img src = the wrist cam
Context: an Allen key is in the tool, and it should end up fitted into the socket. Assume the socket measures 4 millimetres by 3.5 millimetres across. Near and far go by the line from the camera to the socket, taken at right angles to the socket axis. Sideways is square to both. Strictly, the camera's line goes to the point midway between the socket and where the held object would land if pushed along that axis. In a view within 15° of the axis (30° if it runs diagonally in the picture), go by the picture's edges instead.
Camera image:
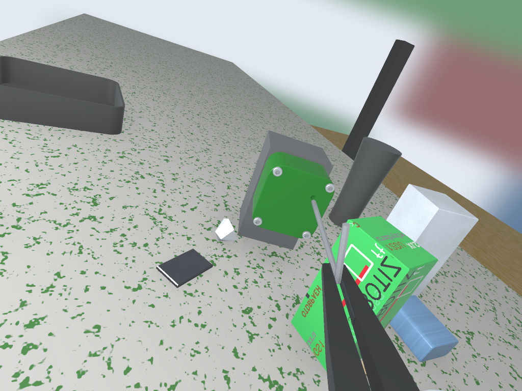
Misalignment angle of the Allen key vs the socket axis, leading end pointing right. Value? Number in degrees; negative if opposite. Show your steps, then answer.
Leading end at (313, 201)
50 mm back along its center line: (325, 240)
If it were straight, that would be at (327, 244)
The difference has a component of 0.8 px left
At about 1.8 px/mm, that's 0.8 / 1.8 = 0.4 mm
Its rear end leans asin(0.4 / 50) = 0° that way
So: 0
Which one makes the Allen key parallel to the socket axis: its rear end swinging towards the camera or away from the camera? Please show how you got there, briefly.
If it were straight, the Allen key would be seen about 31° from end-on
It's seen about 27° from end-on
Its rear end leans 31 - 27 = 4° towards the camera, so its leading end points away from the camera
So: Away
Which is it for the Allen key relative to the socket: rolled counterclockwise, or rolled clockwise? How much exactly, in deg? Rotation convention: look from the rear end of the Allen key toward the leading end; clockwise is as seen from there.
Can't tell exactly from this view: somewhere between 11° counterclockwise and 70° counterclockwise. I'd look again from closer, or from another side.
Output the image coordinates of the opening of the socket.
(313, 197)
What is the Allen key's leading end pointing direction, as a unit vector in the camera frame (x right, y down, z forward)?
[0.02, -0.41, 0.91]
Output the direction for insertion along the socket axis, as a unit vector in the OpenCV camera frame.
[-0.01, -0.47, 0.88]
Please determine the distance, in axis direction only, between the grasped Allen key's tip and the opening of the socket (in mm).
6.6 mm
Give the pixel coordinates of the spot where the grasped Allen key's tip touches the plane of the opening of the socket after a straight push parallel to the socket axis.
(312, 197)
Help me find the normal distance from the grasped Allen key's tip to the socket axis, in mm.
1.0 mm
